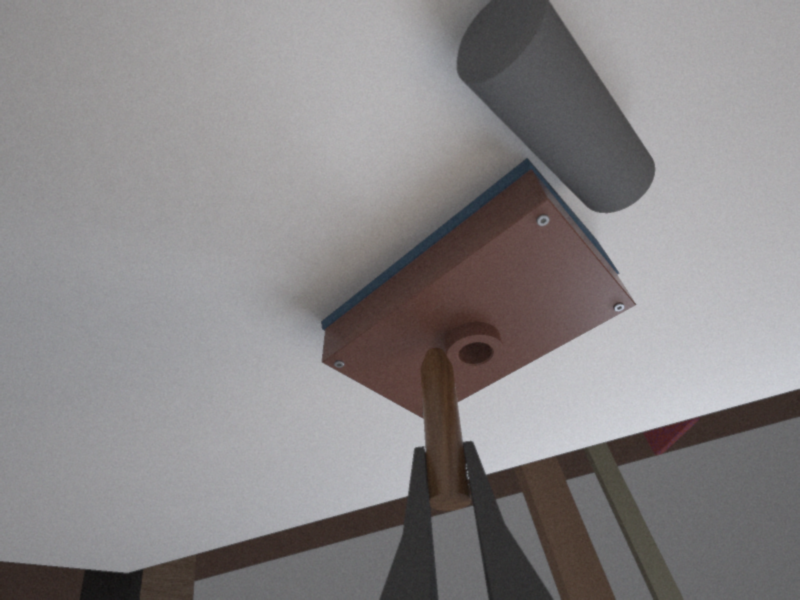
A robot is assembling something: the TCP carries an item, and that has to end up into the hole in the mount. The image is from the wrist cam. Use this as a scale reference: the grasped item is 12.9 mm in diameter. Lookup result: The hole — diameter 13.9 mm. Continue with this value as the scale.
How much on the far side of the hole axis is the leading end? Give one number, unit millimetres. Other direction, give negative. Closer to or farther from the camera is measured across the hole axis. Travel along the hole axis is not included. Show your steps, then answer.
Leading end at (435, 353), hole at (475, 354)
Gap along the axis ≈ 0.3 mm
Pushed straight in, it lands at (435, 353)
Its miss has a component of 7.5 px closer to the camera
Scale that way ≈ 1.57 px/mm
Offset = 7.5 / 1.57 = 4.8 mm
=> -4.8
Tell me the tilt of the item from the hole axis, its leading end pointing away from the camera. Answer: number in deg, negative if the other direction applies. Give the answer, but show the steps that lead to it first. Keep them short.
If it were straight, the item would be seen about 50° from end-on
It's seen about 49° from end-on
Its tail end leans 50 - 49 = 1° closer to the camera, so its leading end points farther from the camera
=> +1
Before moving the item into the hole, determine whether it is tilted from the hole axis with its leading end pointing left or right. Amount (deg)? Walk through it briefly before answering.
Leading end at (435, 353)
50 mm back along its center line: (446, 472)
If it were straight, that would be at (451, 473)
The difference has a component of 4.2 px left
At about 3.1 px/mm, that's 4.2 / 3.1 = 1.4 mm
Its tail end leans asin(1.4 / 50) = 2° that way, so its leading end points right
=> right, 2 degrees
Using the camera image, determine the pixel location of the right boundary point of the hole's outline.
(492, 351)
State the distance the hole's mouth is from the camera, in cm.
18.4 cm
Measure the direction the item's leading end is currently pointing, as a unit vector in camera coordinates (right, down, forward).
[-0.02, -0.67, 0.74]
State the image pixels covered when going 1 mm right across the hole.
2.5
